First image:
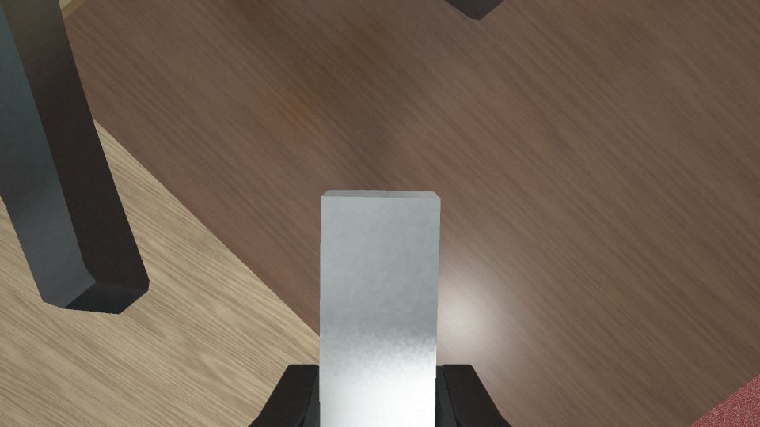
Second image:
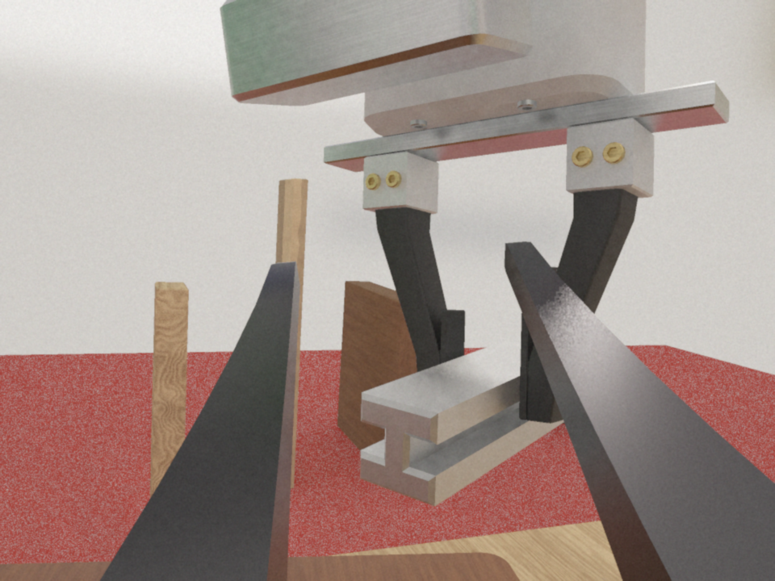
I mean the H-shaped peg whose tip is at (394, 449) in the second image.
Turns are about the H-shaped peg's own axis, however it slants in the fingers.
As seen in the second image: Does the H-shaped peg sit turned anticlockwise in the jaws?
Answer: no

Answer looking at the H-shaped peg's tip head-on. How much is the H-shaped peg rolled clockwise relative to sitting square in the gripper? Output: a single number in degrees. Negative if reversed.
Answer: 6.4

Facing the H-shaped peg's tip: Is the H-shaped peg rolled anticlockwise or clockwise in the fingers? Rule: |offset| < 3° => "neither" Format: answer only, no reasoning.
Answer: clockwise

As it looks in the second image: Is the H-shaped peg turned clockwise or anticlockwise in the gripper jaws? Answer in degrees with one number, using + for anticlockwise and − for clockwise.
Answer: -6.4
